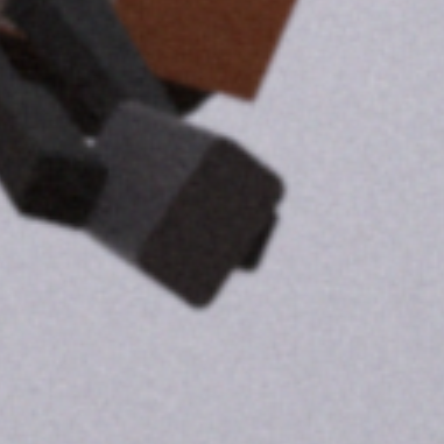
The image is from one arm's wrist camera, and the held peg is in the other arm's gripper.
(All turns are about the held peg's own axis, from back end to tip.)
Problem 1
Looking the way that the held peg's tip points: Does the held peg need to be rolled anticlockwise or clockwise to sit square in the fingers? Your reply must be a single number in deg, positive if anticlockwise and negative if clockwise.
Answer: -20
